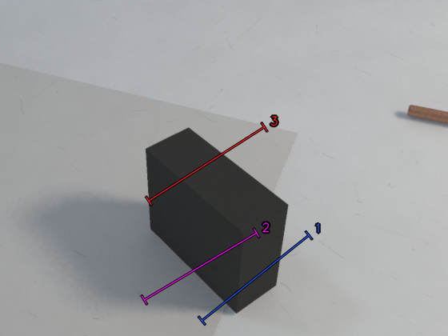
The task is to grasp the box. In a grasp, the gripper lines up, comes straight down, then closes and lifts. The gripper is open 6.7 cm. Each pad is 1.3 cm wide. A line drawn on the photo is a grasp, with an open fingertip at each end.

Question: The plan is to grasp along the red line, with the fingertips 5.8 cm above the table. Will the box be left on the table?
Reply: Yes
